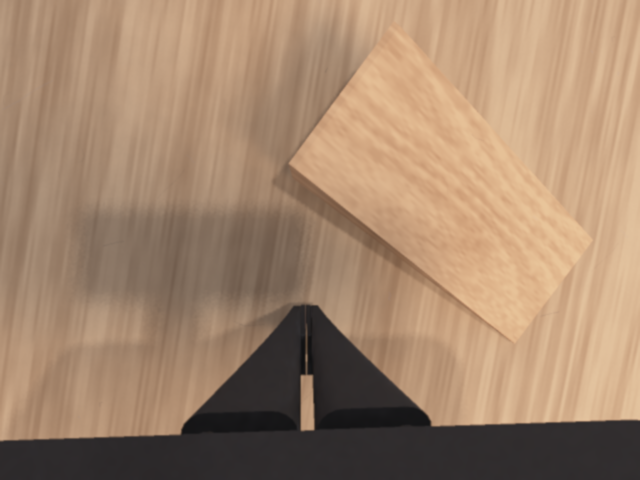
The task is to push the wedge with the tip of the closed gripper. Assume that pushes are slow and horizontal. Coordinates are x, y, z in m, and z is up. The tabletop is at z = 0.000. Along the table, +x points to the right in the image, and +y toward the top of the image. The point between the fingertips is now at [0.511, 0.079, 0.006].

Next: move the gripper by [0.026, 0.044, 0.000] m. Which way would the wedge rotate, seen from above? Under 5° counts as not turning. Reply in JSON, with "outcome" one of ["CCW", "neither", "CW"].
{"outcome": "CW"}
